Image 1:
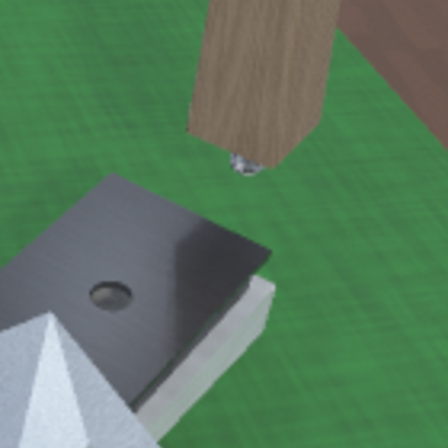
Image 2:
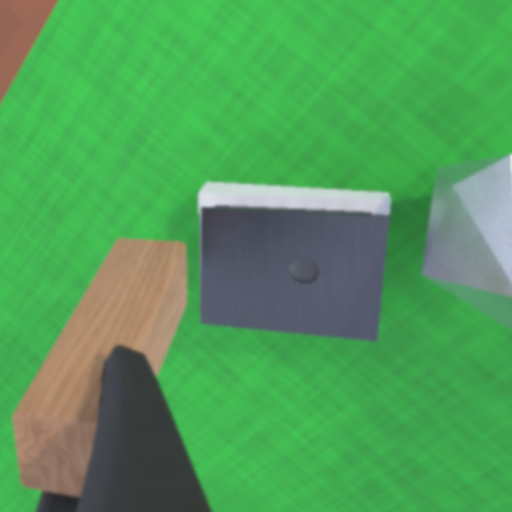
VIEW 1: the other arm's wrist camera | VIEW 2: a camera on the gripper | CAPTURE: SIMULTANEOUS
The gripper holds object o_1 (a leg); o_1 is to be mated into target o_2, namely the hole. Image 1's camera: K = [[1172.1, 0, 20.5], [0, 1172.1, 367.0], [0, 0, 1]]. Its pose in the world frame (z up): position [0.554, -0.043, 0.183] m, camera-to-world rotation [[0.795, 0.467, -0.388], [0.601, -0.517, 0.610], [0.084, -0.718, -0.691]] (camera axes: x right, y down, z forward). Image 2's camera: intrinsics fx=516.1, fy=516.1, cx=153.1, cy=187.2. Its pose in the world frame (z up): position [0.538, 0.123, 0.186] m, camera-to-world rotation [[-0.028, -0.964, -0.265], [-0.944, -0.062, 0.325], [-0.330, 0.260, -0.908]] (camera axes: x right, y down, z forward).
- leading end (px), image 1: (246, 164)
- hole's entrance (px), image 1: (111, 296)
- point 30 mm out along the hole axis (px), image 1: (124, 186)
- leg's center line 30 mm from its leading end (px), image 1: (266, 51)
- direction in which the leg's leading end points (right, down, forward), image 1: [0.01, 0.66, 0.75]
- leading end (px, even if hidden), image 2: (158, 258)
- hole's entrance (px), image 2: (304, 270)
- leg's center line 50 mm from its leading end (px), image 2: (115, 344)
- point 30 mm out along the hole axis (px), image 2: (308, 315)
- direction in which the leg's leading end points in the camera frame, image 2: [0.22, -0.29, 0.93]
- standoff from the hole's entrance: 8 mm
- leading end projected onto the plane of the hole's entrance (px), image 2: (163, 249)
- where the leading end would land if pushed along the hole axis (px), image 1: (240, 192)
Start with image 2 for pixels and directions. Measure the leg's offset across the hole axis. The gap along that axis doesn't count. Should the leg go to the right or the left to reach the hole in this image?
The right
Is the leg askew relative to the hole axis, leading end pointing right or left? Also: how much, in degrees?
left, 1.4°
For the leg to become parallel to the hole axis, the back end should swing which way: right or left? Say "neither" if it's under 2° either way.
neither
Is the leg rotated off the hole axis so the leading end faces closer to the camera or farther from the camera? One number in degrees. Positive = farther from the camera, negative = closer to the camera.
-1.2
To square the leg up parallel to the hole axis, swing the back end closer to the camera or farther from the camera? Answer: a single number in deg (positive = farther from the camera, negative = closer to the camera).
-1.2
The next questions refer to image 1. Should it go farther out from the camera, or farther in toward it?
Farther in toward the camera, 41 mm.
